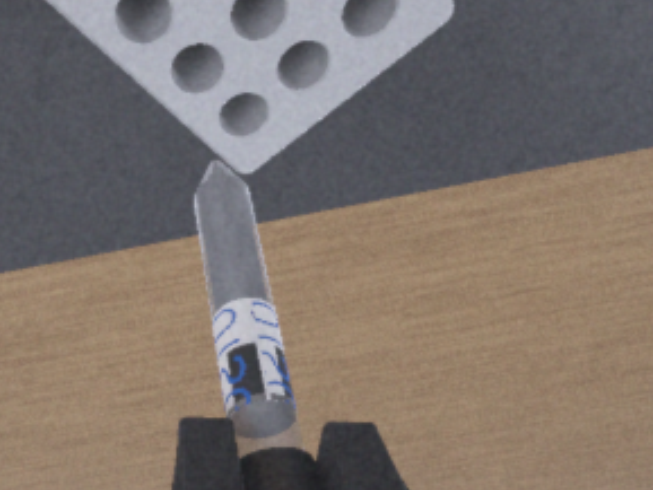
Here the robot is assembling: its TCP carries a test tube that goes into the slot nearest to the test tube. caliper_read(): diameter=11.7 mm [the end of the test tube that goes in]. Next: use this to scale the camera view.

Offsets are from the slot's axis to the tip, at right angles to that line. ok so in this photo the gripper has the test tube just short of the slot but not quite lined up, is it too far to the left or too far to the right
too far to the left

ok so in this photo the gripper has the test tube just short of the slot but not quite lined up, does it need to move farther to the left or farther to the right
farther to the right

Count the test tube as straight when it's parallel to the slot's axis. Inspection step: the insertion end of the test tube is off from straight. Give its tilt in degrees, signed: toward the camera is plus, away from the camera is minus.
-2.9°

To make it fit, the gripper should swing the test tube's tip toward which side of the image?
Left
